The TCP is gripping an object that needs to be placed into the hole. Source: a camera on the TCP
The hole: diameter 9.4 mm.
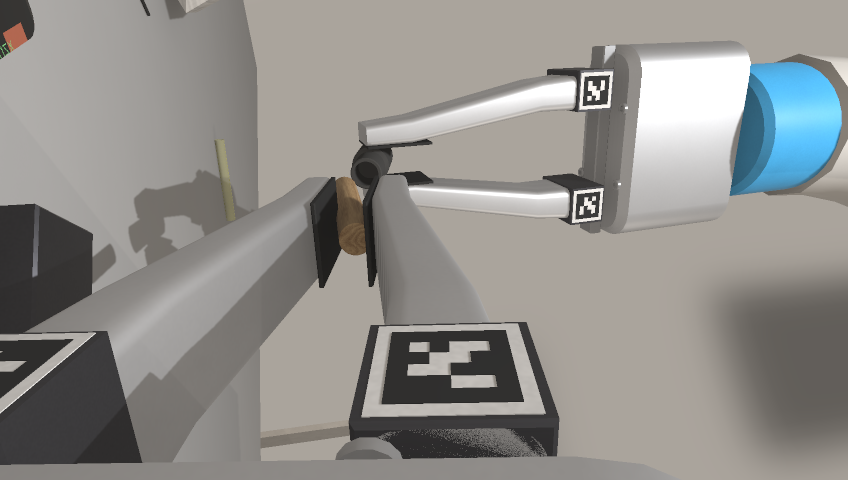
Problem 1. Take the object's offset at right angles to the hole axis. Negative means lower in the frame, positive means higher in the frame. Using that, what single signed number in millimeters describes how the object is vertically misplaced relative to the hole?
-1 mm

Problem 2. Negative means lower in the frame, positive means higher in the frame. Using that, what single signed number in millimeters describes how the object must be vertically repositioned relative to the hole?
+1 mm

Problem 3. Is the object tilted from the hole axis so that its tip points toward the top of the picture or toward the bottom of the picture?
Down

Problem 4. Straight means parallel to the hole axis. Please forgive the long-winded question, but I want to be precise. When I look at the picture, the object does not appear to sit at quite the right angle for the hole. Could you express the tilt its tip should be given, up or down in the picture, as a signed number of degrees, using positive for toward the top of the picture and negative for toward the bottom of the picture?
+2°

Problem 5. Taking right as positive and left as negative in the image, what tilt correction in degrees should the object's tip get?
12°

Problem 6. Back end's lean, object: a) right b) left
a
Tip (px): [344, 188]
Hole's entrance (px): [366, 173]
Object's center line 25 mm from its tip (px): [348, 204]
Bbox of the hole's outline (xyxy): [353, 161, 378, 185]

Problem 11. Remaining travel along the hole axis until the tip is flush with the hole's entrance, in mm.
Unclear when looking along the axis: probably 9 to 30 mm. A side view would settle it.
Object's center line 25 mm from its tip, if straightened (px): [331, 208]
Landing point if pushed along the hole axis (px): [352, 176]
